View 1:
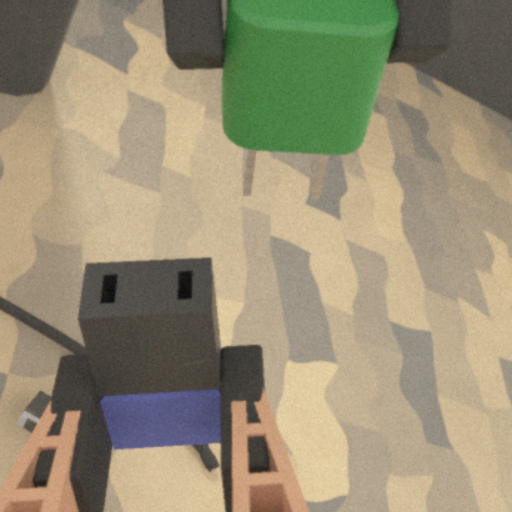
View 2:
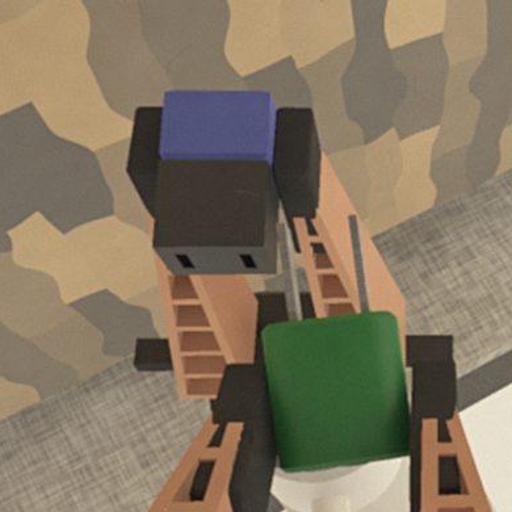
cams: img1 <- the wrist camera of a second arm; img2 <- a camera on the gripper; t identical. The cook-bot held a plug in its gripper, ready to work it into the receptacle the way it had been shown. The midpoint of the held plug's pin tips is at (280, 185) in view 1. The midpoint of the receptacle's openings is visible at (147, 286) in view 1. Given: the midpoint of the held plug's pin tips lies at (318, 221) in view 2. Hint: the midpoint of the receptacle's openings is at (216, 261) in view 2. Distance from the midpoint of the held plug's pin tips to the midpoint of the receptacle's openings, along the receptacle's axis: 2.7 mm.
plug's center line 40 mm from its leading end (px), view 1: (310, 6)
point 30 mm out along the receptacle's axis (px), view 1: (118, 129)
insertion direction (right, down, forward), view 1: [-0.02, 0.67, 0.74]
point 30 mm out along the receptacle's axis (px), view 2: (208, 401)
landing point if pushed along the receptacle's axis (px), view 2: (318, 207)
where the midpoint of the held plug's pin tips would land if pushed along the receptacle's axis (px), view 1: (280, 197)
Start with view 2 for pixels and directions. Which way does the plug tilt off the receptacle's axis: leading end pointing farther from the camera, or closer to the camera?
closer
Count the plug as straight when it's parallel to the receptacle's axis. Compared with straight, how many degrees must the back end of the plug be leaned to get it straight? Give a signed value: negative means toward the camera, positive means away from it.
-13°
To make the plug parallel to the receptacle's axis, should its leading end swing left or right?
right
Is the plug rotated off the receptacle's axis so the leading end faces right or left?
left
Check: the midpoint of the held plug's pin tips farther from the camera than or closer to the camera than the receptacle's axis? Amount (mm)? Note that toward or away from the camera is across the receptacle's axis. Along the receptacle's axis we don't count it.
closer, 27.8 mm
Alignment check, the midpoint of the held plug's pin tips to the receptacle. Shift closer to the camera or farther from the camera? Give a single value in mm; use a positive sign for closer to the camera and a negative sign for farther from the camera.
-27.8
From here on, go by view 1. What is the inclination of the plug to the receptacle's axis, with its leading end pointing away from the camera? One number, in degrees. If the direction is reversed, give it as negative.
15
